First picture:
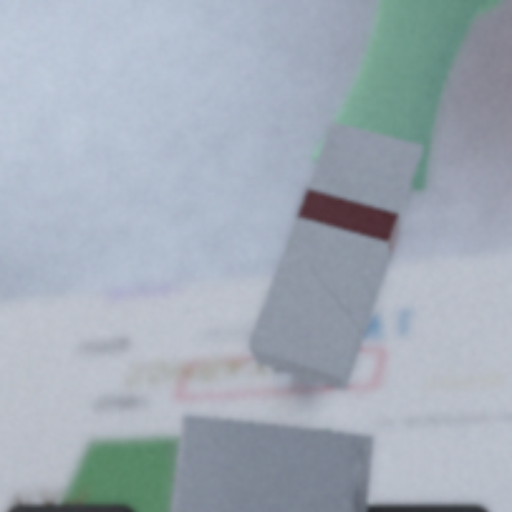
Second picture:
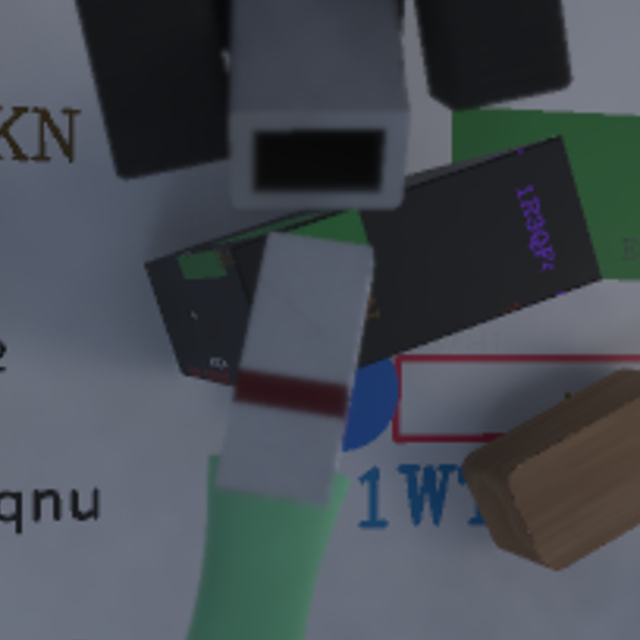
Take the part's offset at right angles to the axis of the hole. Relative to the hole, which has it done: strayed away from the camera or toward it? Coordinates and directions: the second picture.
away

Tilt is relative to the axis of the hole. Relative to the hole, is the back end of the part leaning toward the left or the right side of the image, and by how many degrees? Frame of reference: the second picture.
Toward the left side, 12.0 degrees

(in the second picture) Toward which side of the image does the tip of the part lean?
Right

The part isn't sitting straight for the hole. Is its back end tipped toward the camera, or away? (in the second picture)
Away

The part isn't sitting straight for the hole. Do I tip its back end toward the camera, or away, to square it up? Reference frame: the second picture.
Toward
